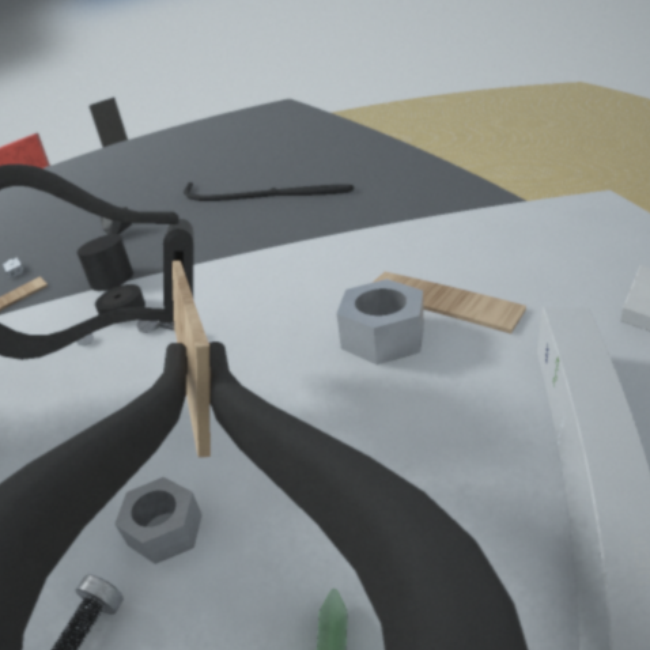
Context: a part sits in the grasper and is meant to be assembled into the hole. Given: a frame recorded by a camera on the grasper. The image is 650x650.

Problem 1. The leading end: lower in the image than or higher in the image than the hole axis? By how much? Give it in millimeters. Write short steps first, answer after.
Leading end at (177, 295), hole at (178, 283)
Gap along the axis ≈ 17.9 mm
Pushed straight in, it lands at (178, 284)
Its miss has a component of 0.4 px down in the image
Scale that way ≈ 2.51 px/mm
Offset = 0.4 / 2.51 = 0.2 mm
So: Lower, 0.2 mm
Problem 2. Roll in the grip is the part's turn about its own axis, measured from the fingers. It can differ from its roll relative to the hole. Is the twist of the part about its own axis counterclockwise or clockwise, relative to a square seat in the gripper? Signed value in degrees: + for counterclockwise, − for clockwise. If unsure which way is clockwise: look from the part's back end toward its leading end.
0
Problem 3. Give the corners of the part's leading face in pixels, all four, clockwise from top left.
(172, 261), (180, 261), (181, 328), (174, 328)
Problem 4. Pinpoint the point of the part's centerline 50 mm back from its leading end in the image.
(188, 341)
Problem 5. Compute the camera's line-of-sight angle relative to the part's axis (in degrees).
15°
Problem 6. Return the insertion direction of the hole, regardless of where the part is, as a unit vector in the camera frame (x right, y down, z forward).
[-0.02, -0.36, 0.93]
